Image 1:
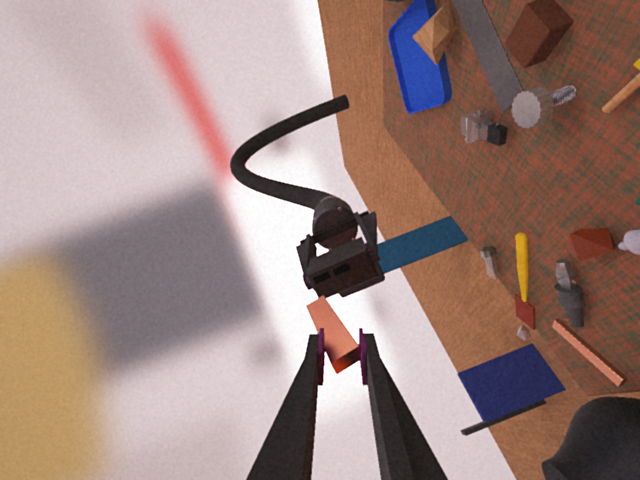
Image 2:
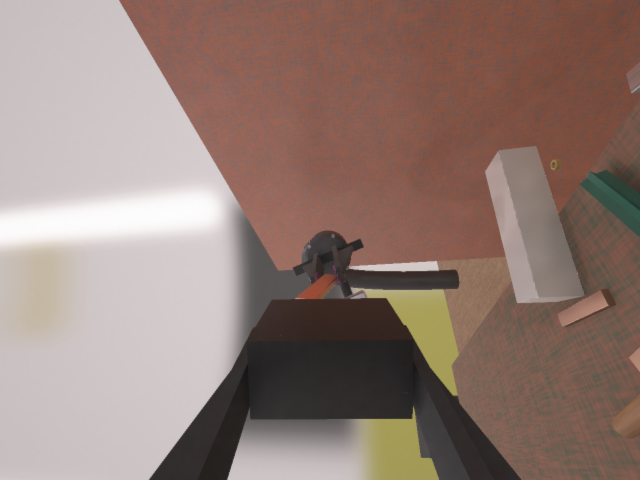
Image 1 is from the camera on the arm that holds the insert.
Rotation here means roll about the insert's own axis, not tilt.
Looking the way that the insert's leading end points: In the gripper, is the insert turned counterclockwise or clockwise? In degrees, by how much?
Counterclockwise, 25.2°

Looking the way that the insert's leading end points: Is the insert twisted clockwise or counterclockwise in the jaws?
Counterclockwise

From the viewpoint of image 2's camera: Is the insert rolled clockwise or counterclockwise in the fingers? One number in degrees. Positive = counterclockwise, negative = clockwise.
-25.2

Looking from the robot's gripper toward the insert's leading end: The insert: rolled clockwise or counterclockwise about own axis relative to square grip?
Counterclockwise
